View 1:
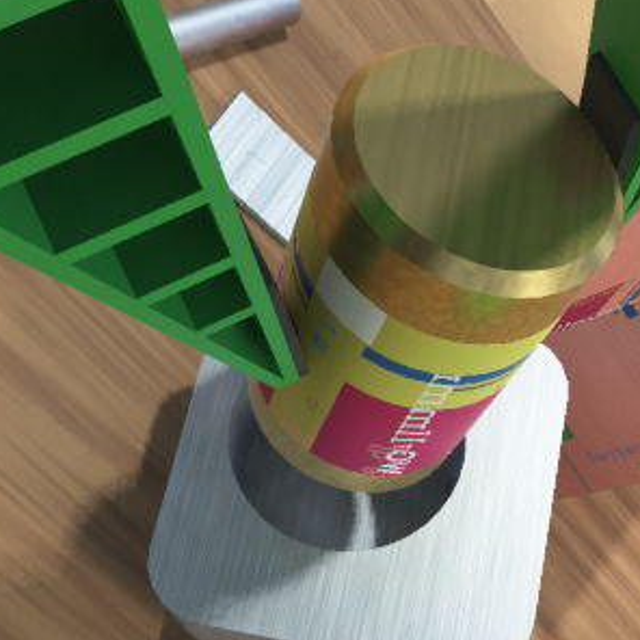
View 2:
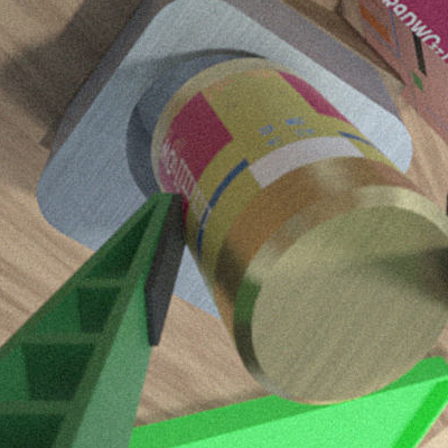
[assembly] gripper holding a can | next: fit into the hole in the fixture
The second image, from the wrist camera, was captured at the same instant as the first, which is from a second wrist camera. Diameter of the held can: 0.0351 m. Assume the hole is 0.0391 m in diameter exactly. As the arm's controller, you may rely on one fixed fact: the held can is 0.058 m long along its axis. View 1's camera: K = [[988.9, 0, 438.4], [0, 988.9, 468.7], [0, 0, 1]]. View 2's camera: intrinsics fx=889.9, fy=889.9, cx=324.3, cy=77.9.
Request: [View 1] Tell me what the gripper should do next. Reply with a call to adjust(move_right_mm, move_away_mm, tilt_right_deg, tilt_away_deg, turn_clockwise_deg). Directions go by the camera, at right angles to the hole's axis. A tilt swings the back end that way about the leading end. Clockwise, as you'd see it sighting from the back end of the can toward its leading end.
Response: adjust(-0.7, -4.7, -13, -7, 0)

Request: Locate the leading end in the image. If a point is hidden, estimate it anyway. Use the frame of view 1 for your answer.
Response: (355, 396)

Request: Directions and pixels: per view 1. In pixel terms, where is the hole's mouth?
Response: (348, 435)

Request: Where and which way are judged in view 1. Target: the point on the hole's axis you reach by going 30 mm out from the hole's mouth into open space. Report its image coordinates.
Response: (353, 360)

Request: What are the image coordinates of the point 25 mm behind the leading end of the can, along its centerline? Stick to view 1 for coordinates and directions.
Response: (401, 313)

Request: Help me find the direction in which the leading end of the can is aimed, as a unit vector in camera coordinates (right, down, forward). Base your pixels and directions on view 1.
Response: [-0.33, 0.40, 0.86]

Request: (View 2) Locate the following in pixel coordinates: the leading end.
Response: (239, 140)

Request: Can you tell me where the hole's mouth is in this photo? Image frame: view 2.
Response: (224, 146)

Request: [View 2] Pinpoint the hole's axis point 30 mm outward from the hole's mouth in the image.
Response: (227, 222)

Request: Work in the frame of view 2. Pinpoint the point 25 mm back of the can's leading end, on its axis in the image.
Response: (281, 198)

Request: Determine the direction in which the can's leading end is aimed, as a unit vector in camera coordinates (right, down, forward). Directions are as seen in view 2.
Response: [-0.37, -0.34, 0.87]

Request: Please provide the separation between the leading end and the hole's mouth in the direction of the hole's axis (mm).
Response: 5.6

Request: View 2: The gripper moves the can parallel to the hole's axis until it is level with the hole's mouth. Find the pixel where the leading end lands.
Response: (238, 128)

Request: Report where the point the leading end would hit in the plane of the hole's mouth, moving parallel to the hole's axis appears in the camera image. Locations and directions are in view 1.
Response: (354, 409)
